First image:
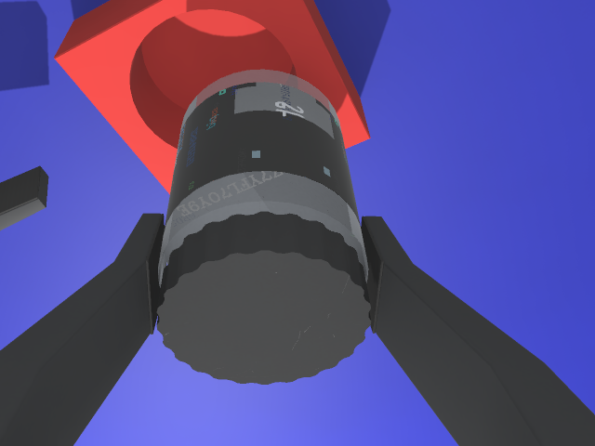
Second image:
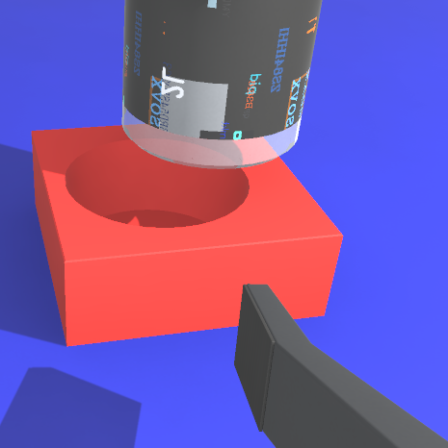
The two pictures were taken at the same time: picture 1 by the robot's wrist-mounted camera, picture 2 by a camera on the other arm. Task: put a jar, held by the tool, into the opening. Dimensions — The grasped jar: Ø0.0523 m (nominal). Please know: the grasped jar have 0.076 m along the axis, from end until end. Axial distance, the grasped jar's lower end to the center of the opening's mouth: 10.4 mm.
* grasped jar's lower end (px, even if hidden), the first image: [261, 138]
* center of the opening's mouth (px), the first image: [215, 91]
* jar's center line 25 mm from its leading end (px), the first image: [262, 186]
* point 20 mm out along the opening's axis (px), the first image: [211, 124]
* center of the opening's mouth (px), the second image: [157, 178]
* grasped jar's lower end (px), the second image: [209, 131]
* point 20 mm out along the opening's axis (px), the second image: [160, 115]
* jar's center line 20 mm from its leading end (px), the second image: [215, 65]
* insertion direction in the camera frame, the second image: [-0.03, 0.80, 0.60]
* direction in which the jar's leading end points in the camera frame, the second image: [-0.03, 0.80, 0.60]
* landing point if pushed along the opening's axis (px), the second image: [205, 162]
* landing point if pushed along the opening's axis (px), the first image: [261, 121]

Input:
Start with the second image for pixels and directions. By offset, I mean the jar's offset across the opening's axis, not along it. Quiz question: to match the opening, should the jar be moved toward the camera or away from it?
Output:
Toward it

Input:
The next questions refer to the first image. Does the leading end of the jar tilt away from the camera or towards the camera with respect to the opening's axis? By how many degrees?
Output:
0°

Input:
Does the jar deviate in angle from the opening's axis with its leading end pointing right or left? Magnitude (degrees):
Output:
0°
